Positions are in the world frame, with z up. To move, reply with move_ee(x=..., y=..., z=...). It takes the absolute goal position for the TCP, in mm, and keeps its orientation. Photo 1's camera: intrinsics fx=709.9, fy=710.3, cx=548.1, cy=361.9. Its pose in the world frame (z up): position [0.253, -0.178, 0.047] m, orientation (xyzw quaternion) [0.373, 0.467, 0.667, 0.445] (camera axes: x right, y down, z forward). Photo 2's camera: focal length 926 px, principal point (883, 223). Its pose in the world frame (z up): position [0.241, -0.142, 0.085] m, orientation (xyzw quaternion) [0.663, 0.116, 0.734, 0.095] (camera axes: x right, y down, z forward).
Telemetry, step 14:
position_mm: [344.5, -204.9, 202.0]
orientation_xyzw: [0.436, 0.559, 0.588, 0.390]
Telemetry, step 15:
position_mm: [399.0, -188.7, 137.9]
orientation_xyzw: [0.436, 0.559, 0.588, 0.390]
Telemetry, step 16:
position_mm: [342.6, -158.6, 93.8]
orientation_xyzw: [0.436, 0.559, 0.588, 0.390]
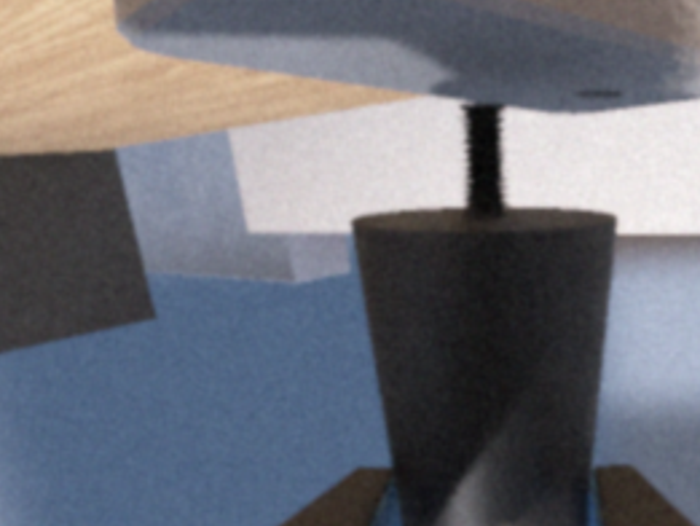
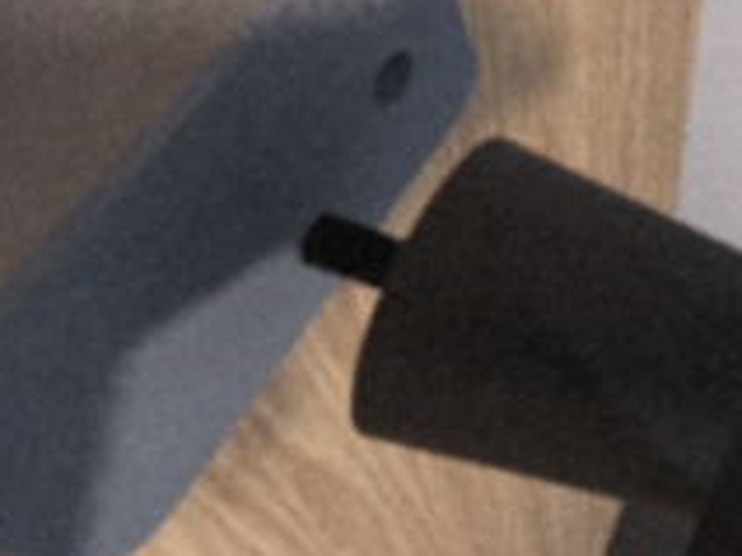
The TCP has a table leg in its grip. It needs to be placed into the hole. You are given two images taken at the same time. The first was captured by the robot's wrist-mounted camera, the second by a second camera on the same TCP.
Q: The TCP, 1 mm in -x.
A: move_ee(x=341.6, y=-158.6, z=93.8)
